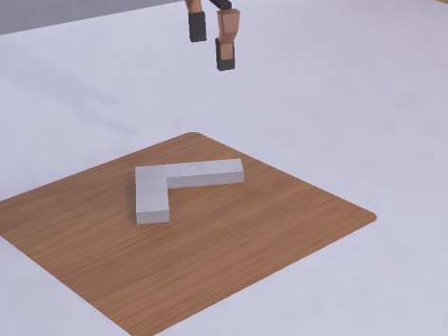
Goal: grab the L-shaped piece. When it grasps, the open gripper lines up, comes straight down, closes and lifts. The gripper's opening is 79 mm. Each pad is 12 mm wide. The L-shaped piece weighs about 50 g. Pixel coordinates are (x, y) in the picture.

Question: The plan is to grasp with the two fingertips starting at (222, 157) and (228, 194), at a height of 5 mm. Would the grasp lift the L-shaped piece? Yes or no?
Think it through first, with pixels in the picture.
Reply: Way in: clear.
The fingers overlap it by 7 mm from their tips.
Width at the pads: 28 mm
Once gripped, the pads press on it head-on.
Weight: about 50 g
Center of mass: (175, 184), 51 mm horizontally from the middle of where it's gripped
The pads can hold that.
Answer: Yes
